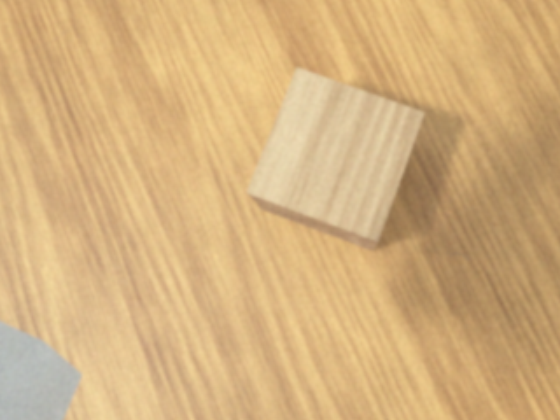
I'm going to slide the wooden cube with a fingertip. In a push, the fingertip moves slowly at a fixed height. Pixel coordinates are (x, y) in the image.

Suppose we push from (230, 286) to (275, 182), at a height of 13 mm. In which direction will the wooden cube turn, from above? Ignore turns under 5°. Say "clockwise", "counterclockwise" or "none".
clockwise
